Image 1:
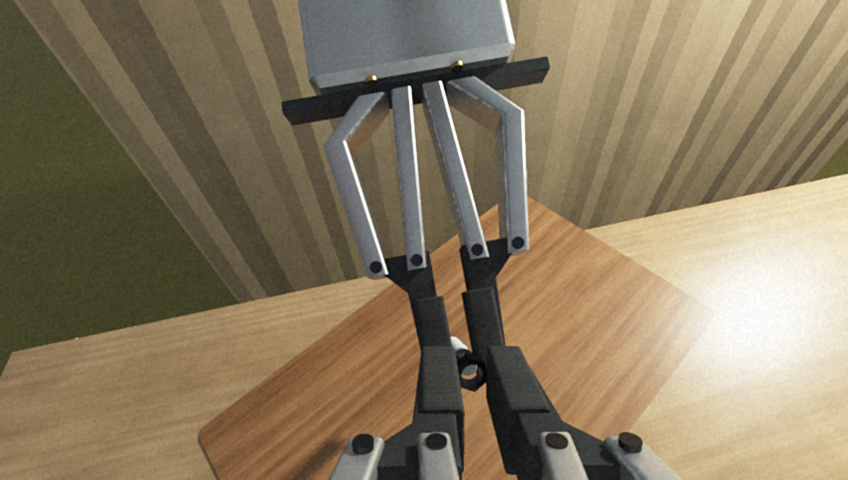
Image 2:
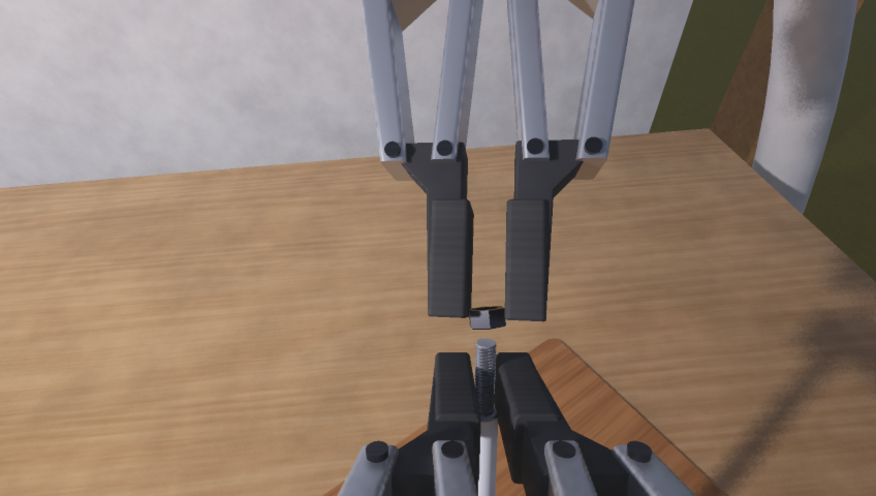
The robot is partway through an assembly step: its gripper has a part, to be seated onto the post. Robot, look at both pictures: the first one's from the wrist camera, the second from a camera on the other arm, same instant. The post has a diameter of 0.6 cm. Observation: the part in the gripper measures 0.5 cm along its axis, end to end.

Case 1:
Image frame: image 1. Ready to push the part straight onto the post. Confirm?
Not yet. Tilt the part's tail end 7.7° left and 15.3° up in the image, pivoting on its leading end. Then push it straight on.
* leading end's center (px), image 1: [468, 369]
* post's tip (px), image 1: [468, 366]
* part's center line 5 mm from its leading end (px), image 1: [472, 375]
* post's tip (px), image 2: [486, 342]
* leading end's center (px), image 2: [487, 326]
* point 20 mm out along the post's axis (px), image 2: [488, 275]
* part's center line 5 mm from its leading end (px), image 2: [486, 308]
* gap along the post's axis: 4.9 mm
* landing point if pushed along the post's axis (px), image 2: [487, 342]
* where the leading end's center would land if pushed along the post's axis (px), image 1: [467, 367]
